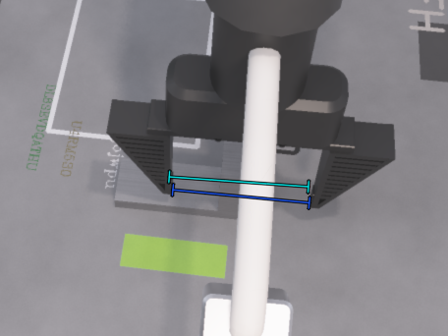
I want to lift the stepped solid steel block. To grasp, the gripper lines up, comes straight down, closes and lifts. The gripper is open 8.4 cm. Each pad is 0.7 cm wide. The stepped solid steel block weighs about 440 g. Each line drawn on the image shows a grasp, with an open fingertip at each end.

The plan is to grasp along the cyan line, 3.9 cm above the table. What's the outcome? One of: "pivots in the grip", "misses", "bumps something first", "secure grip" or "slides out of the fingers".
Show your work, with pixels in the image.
Open fingertips: [169, 176] and [308, 186]
Way in: clear.
The fingers overlap it by 1.3 cm from their tips.
Width at the pads: 2.2 cm
Once gripped, the pads press on it head-on.
Weight: about 440 g
Center of mass: [214, 180], 1.8 cm horizontally from the middle of where it's gripped
The pads can hold that.
Answer: secure grip
